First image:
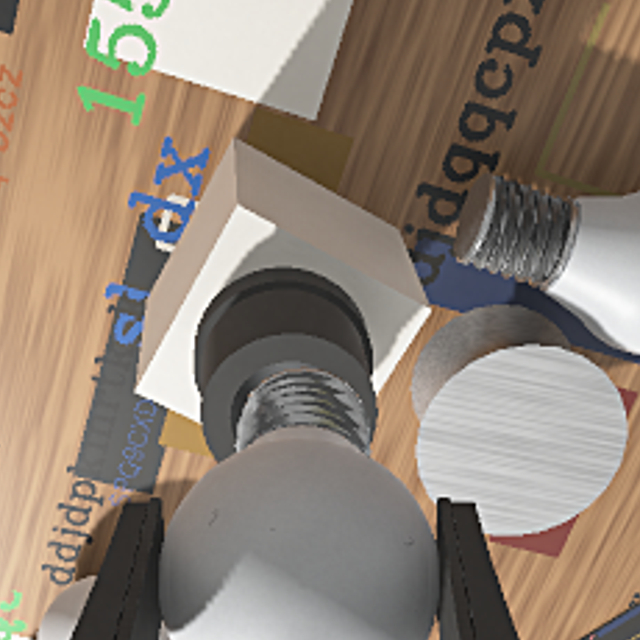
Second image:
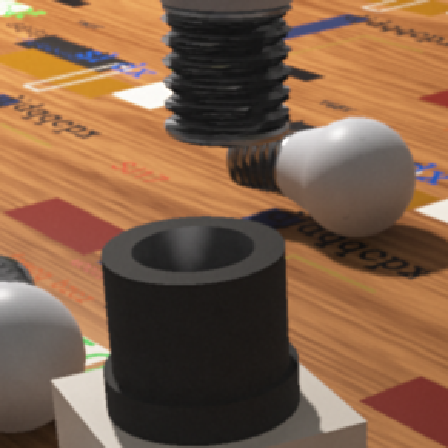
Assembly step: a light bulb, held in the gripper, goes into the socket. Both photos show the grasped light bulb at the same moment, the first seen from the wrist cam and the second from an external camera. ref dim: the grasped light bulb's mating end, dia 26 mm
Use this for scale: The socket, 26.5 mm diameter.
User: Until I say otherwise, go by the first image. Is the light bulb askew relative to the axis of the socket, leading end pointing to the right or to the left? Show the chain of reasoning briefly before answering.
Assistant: Leading end at [304, 424]
50 mm back along its center line: [300, 563]
If it were straight, that would be at [323, 563]
The difference has a component of 23.6 px to the left
At about 6.13 px/mm, that's 23.6 / 6.13 = 3.8 mm
Its rear end leans asin(3.8 / 50) = 4° that way, so its leading end points to the right
Answer: Right

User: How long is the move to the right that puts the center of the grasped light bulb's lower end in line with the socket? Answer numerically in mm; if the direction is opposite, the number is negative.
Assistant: -2.8

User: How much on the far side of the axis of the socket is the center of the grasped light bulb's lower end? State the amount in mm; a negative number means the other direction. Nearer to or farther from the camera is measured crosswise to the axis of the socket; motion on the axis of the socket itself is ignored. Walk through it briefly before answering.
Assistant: The first image: leading end at [304, 424], socket at [289, 416]
The second image: leading end at [227, 132], socket at [193, 248]
Let g be the gap along the axis, d the offset away from the first image's camera, and s the offset to the right in the first image
s ≈ 2.8 mm
In the first image it looks 1.8 mm out along the axis: 0.45 g + 0.89 d - 0.01 s = 1.8
In the second image it looks 22.6 mm out along the axis: 0.93 g + 0.2 d - 0.31 s = 22.6
Solving: g = 27.8 mm, d = -12.0 mm
Answer: -12.0

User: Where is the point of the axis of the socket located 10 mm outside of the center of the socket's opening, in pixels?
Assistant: [292, 437]

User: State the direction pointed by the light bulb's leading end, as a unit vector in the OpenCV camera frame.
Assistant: [0.00, -0.50, 0.86]

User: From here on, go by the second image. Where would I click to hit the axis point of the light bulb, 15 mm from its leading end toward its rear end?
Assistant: [226, 57]

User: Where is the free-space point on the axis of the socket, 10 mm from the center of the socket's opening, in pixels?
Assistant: [190, 204]

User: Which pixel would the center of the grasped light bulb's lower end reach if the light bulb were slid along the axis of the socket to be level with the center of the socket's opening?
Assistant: [234, 261]

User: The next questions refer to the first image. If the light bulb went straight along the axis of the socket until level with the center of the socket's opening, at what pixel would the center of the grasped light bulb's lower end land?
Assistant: [296, 366]

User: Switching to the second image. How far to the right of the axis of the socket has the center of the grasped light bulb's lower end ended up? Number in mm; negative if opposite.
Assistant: 8.6

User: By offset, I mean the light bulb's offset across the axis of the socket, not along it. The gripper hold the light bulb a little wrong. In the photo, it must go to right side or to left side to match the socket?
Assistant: Left side
